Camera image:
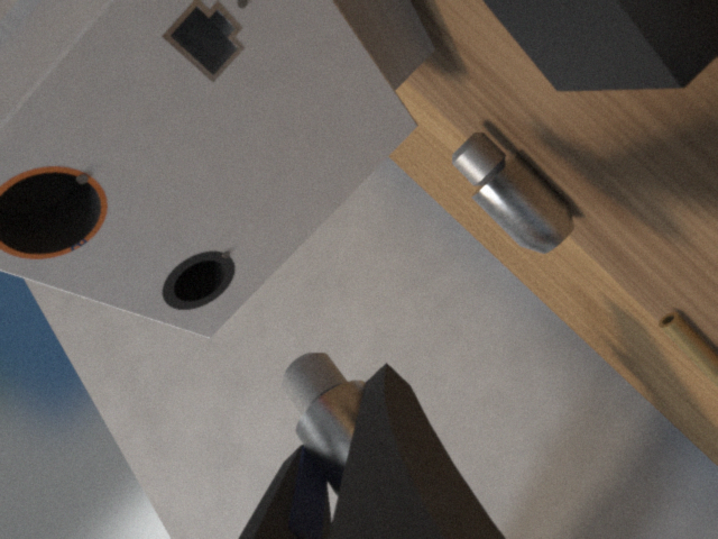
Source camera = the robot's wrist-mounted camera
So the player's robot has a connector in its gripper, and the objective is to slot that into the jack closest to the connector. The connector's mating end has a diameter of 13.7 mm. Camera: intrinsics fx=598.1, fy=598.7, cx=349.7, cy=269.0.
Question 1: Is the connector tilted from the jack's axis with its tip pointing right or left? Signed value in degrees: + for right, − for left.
0

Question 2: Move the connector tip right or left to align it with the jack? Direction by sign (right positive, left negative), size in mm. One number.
-8.9

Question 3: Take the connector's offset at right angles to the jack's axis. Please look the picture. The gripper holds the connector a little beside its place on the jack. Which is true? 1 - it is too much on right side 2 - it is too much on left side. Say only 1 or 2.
1

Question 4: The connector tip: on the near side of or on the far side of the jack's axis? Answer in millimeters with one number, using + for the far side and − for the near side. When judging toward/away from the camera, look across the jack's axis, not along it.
11.6

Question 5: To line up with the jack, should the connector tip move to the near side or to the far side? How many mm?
Near side, 11.6 mm

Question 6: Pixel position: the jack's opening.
x=199, y=281

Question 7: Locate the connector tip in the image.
x=301, y=366

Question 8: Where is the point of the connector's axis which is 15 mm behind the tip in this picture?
x=334, y=412

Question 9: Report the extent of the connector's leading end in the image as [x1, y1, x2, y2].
[284, 352, 317, 379]

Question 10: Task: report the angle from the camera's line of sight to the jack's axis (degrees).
51°

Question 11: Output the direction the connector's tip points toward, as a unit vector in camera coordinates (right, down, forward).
[-0.56, -0.64, 0.52]

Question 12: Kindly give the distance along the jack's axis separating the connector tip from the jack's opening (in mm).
30.6 mm

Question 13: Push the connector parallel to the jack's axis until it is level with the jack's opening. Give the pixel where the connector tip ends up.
x=243, y=284

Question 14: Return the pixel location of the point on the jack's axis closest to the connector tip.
x=257, y=369
